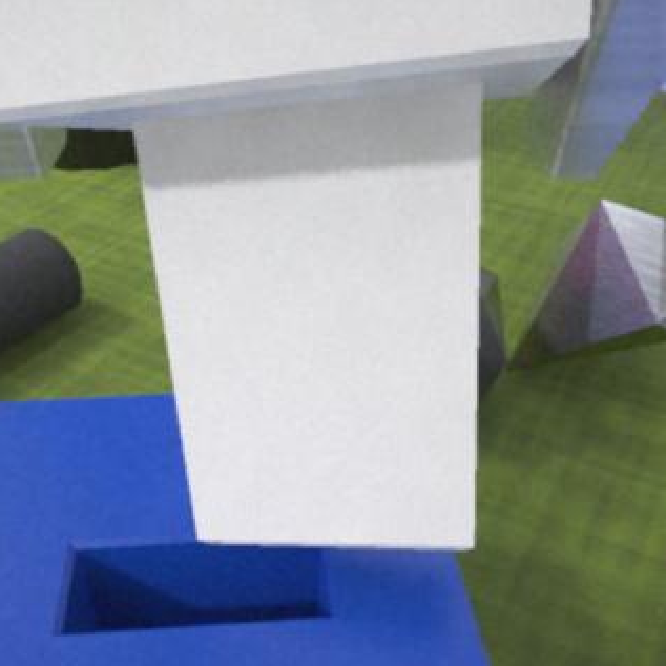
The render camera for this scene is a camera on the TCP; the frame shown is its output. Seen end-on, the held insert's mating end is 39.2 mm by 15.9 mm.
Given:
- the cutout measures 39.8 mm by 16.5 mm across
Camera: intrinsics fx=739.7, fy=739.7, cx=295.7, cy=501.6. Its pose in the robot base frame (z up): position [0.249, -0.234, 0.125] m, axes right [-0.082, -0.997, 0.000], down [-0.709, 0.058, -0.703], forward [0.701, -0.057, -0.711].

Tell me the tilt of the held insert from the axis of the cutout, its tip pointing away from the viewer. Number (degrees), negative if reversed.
-21

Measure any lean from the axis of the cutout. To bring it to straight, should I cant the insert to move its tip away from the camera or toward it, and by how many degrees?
Tip away from the camera, 21°
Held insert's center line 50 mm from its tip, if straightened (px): [360, 192]
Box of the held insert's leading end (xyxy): [209, 504, 465, 550]
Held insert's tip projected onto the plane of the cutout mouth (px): [337, 559]
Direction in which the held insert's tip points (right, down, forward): [0.08, 0.91, 0.42]

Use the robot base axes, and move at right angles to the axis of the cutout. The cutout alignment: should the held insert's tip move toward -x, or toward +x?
-x

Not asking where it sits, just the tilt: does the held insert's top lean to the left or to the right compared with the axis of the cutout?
Left

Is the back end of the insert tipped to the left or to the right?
left

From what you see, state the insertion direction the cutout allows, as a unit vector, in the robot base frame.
[0.00, 0.00, -1.00]

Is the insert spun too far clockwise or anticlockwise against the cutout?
clockwise

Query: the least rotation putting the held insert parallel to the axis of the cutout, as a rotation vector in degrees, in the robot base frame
[3, -21, 0]
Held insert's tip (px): [339, 525]

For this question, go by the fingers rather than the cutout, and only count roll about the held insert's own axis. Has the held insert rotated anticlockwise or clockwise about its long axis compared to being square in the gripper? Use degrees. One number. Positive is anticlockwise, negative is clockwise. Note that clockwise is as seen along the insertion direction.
-12
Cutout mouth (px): [198, 577]

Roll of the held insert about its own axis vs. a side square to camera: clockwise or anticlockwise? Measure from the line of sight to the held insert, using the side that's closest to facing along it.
Clockwise
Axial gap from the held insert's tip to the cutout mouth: 8 mm

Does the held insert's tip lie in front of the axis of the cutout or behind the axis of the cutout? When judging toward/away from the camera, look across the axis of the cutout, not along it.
Behind

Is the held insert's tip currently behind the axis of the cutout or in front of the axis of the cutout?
Behind
